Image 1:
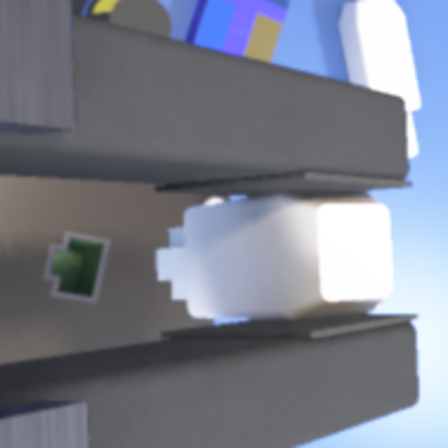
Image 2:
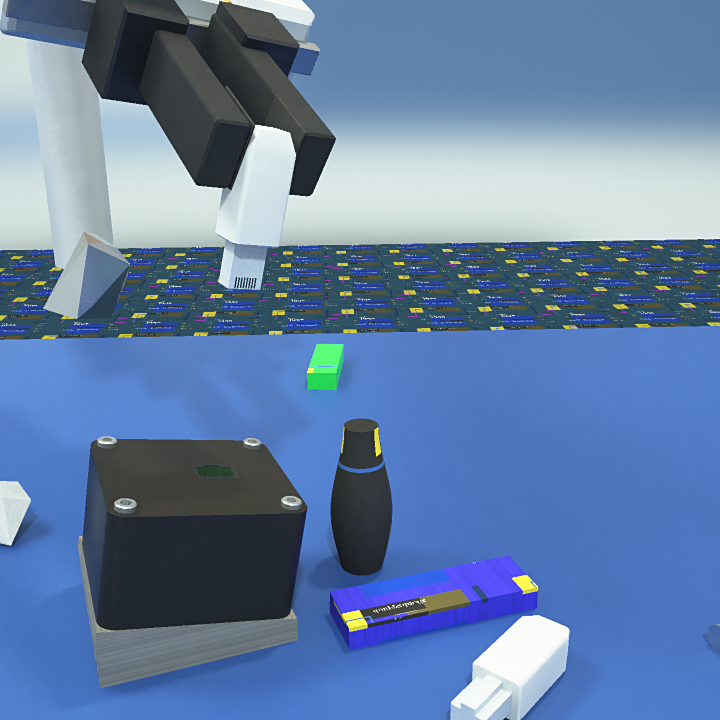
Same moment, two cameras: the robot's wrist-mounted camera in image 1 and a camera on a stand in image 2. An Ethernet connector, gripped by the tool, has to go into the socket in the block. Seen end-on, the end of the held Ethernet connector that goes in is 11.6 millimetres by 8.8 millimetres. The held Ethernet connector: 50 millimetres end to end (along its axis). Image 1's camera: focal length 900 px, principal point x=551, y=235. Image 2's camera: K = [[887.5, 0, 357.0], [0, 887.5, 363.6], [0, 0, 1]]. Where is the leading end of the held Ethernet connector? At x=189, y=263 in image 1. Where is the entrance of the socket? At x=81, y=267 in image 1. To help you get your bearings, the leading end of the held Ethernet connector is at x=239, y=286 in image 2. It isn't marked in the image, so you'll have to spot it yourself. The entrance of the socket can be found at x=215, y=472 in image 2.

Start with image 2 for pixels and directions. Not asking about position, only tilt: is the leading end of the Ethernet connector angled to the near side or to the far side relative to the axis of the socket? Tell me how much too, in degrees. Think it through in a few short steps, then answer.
If it were straight, the Ethernet connector would be seen about 78° from end-on
It's seen about 76° from end-on
Its back end leans 78 - 76 = 2° to the near side, so its leading end points to the far side
Answer: Far side, 2 deg

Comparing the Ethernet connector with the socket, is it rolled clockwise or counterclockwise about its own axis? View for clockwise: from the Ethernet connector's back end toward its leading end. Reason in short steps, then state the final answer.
Across its leading end, its midline runs from x=223, y=286 to x=255, y=287
Matched to the socket, that would run from x=221, y=284 to x=256, y=288
So it's rolled about 14° counterclockwise
Answer: Counterclockwise

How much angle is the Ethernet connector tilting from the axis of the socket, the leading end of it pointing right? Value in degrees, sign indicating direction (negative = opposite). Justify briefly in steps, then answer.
Leading end at x=239, y=286
50 mm back along its center line: x=266, y=128
If it were straight, that would be at x=259, y=127
The difference has a component of 6.5 px right
At about 3.32 px/mm, that's 6.5 / 3.32 = 2.0 mm
Its back end leans asin(2.0 / 50) = 2° that way, so its leading end points left
Answer: -2

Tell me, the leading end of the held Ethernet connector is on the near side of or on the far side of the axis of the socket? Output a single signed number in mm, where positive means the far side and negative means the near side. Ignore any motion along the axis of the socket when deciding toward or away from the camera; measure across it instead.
-0.1
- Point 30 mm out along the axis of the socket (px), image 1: x=123, y=265
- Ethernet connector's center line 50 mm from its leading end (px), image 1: x=355, y=251
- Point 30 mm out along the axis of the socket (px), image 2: x=226, y=389
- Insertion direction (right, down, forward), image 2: [-0.16, 0.95, 0.27]
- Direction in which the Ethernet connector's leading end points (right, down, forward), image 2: [-0.20, 0.93, 0.30]
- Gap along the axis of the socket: 64.9 mm
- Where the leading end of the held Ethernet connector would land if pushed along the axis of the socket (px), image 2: x=215, y=472
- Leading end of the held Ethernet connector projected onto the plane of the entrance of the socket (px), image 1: x=81, y=267

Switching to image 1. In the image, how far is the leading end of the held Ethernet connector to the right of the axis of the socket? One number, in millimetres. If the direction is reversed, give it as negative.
0.1

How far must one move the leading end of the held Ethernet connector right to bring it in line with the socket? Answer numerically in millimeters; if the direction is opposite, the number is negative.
-0.1
